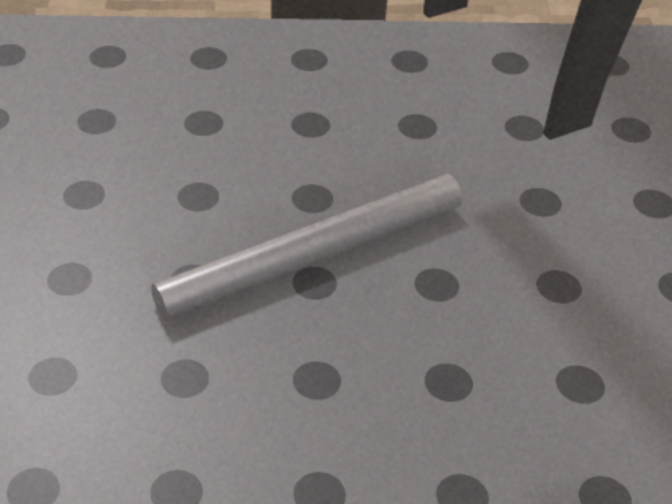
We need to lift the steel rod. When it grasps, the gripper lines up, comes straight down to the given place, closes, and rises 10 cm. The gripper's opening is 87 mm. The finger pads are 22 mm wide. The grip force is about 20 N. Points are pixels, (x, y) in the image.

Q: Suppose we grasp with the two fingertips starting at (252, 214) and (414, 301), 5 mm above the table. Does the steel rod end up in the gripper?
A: Yes
